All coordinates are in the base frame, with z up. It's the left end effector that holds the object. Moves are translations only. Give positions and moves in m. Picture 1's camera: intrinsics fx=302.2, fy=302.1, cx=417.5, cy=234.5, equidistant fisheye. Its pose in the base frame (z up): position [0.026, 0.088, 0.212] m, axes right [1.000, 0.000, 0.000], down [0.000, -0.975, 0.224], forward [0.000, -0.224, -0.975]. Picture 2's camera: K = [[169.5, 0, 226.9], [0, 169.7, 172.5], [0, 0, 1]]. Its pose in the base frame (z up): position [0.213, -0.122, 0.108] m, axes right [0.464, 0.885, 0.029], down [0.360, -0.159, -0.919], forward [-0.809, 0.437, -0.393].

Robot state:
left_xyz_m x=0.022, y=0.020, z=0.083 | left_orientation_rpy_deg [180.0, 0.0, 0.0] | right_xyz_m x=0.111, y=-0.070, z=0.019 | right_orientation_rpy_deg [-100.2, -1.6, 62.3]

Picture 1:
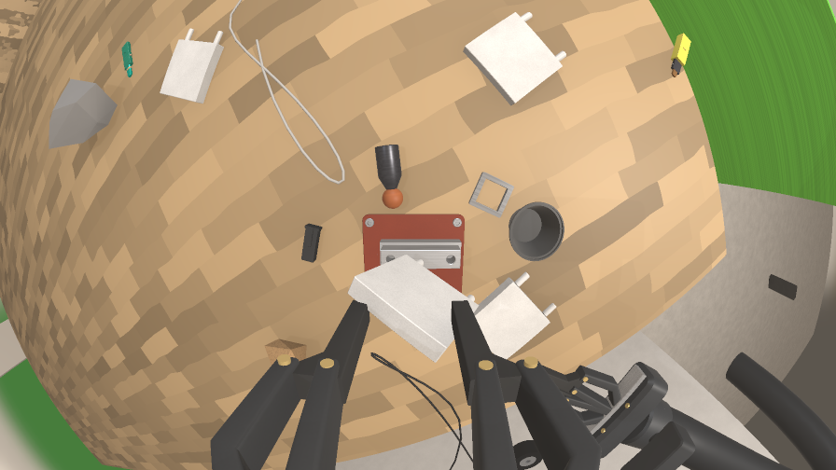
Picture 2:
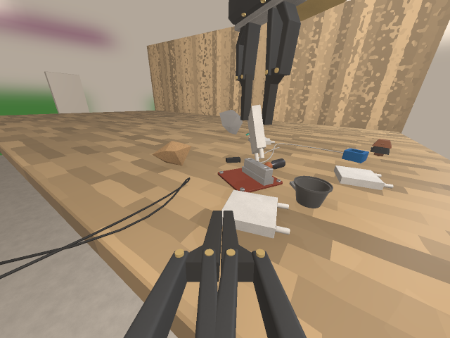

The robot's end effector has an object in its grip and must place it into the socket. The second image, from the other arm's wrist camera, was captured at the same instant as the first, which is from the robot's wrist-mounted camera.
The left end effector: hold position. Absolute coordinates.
x=0.022, y=0.020, z=0.083
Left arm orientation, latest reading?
[180.0, 0.0, 0.0]
